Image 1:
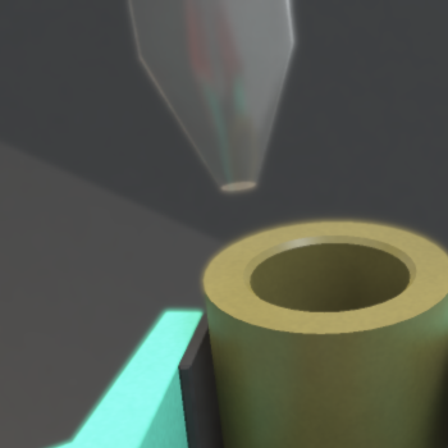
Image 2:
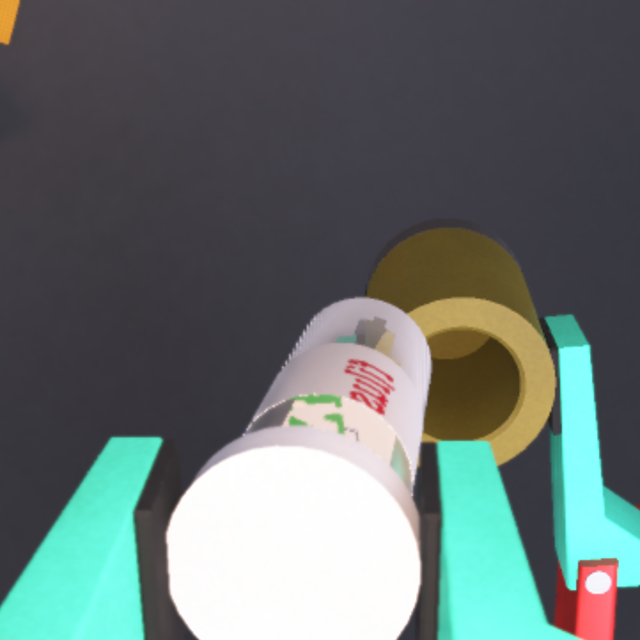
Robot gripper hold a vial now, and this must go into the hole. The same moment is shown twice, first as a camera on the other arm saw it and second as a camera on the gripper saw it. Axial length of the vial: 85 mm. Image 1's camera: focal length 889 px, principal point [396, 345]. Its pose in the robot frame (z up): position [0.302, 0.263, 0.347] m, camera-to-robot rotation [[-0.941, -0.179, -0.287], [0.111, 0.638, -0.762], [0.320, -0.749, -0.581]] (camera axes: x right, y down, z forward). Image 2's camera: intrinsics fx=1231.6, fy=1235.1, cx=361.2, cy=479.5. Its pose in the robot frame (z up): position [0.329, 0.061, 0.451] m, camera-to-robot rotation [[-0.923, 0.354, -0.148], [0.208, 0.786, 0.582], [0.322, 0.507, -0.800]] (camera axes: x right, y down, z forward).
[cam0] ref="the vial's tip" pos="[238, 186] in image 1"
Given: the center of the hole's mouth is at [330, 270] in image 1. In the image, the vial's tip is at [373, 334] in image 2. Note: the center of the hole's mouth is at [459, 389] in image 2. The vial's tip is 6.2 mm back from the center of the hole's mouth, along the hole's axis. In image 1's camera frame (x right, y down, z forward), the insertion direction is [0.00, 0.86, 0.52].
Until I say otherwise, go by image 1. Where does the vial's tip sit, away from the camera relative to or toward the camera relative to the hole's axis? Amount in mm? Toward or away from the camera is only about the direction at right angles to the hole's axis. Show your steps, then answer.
Image 1: tip at [238, 186], hole at [330, 270]
Image 2: tip at [373, 334], hole at [459, 389]
Let g be the gap along the axis, d the offset away from image 1's camera, and s the offset to the right in image 1
s ≈ -11.0 mm
In image 1 it looks 11.8 mm out along the axis: 0.9 g + 0.44 d + 0.02 s = 11.8
In image 2 it looks -10.5 mm out along the axis: 0.4 g - 0.91 d - 0.05 s = -10.5
Solving: g = 6.1 mm, d = 14.8 mm
Final answer: 14.8 mm away
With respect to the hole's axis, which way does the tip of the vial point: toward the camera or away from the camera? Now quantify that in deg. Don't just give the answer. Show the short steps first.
If it were straight, the vial would be seen about 69° from end-on
It's seen about 77° from end-on
Its rear end leans 77 - 69 = 8° away from the camera, so its tip points toward the camera
Final answer: 8 degrees toward
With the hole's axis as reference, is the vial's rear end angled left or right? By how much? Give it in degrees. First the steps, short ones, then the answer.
Tip at [238, 186]
20 mm back along its center line: [214, 30]
If it were straight, that would be at [223, 32]
The difference has a component of 10.2 px left
At about 8.15 px/mm, that's 10.2 / 8.15 = 1.3 mm
Its rear end leans asin(1.3 / 20) = 4° that way, so its tip points right
Final answer: 4 degrees left
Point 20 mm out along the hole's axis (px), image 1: [323, 113]
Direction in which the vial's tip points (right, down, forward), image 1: [0.08, 0.91, 0.41]
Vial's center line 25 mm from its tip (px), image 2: [357, 380]
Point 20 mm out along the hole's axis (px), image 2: [468, 442]
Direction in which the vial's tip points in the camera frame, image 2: [0.10, -0.36, 0.93]
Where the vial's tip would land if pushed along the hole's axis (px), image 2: [373, 320]
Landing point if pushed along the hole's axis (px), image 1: [242, 228]
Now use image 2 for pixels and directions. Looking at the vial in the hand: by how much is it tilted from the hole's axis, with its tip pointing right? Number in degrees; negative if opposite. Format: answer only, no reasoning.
5
